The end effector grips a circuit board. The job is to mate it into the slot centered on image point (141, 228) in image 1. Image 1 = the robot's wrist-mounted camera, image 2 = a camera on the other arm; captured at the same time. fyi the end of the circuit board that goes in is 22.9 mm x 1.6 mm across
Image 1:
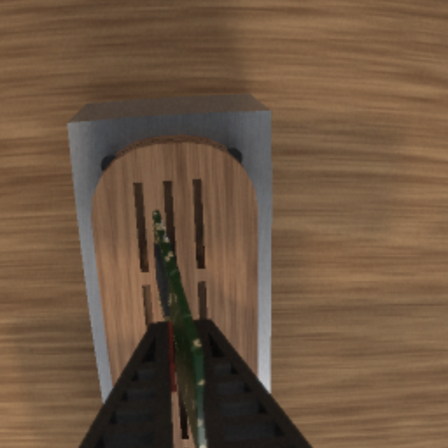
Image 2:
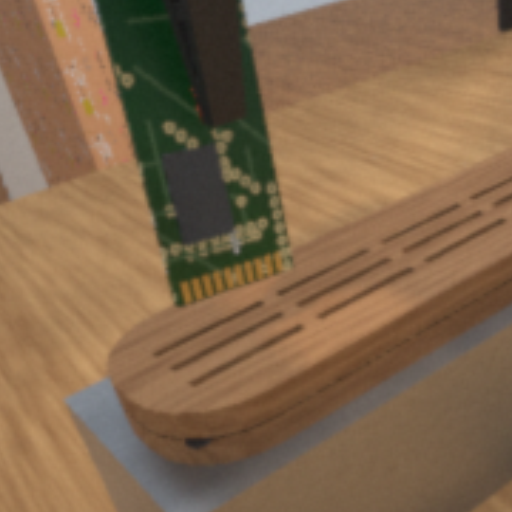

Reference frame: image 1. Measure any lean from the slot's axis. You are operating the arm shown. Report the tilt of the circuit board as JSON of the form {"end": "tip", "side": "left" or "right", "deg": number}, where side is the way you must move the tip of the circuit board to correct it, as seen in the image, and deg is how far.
{"end": "tip", "side": "right", "deg": 8}
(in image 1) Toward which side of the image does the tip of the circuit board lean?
Left
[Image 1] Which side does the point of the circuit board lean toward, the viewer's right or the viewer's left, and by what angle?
The viewer's left, 8°
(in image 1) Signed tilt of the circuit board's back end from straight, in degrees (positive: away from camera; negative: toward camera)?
+6°
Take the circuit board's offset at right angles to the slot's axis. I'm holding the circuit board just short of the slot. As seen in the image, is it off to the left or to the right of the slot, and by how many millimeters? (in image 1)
To the right, 4.5 mm
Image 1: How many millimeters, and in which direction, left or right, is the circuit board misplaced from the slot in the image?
4.5 mm, right
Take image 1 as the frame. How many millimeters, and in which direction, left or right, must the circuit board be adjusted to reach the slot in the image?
4.5 mm, left
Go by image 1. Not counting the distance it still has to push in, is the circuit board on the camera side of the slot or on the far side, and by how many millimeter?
On the far side, 2.6 mm.
